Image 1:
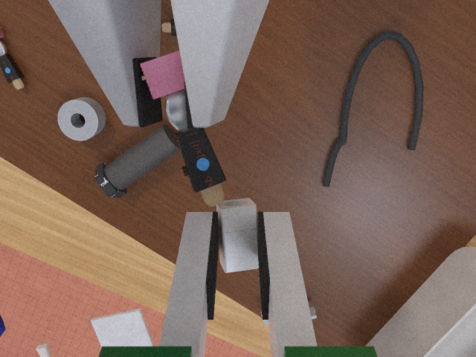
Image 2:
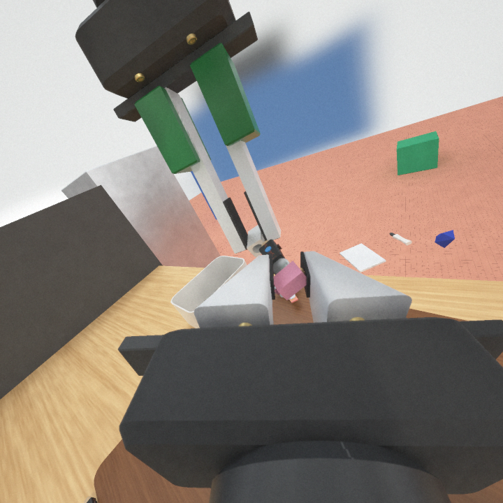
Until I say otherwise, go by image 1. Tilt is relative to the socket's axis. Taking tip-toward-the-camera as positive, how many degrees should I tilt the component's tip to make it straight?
2.3 degrees
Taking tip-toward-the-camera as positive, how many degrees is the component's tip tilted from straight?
-2.3 degrees
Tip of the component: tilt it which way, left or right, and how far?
15.8° to the left
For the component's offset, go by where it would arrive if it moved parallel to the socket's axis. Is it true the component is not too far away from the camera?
Yes
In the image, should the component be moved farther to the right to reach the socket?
Yes
